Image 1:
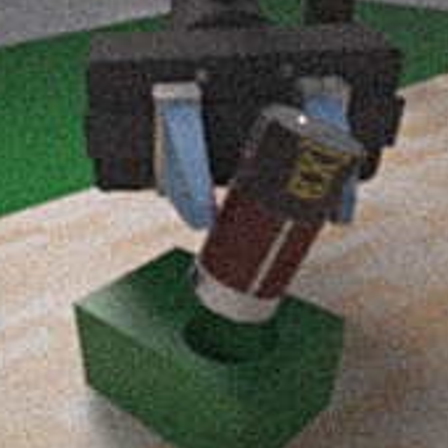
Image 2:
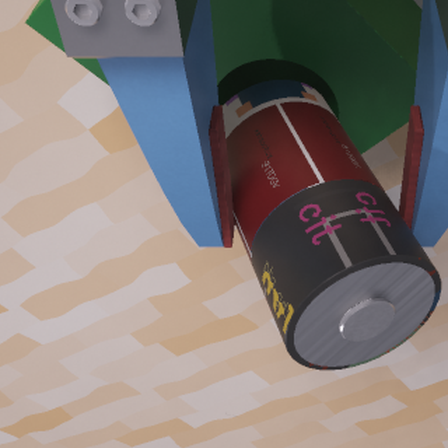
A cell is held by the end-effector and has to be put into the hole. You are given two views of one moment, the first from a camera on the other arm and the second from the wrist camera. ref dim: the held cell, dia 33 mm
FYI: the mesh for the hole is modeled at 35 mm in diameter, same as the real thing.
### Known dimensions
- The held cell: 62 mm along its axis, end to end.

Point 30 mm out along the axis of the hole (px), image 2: x=266, y=188
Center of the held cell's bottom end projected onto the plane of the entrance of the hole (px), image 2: x=273, y=101
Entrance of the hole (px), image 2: x=274, y=114
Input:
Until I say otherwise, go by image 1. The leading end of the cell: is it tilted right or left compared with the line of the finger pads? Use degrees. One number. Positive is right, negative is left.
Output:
-21
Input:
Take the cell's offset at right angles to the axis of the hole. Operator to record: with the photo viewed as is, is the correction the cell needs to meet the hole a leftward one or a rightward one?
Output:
Rightward
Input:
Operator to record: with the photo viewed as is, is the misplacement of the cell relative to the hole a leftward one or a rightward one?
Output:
Leftward
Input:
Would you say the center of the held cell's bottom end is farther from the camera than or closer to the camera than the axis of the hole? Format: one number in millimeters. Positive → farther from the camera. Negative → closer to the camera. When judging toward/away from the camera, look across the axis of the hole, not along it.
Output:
4.3
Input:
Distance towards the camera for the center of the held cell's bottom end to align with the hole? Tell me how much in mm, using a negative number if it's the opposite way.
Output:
4.3
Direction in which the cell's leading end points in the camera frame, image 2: [-0.35, -0.65, 0.68]
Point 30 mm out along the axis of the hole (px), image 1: x=234, y=262
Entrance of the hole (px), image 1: x=230, y=333
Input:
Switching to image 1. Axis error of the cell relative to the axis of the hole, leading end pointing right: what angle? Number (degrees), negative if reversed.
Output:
-22
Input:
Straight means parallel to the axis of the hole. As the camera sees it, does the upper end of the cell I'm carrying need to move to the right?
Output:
No
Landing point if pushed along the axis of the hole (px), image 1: x=228, y=326
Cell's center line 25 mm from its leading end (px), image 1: x=261, y=233
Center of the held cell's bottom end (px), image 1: x=230, y=293
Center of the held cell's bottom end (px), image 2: x=269, y=135
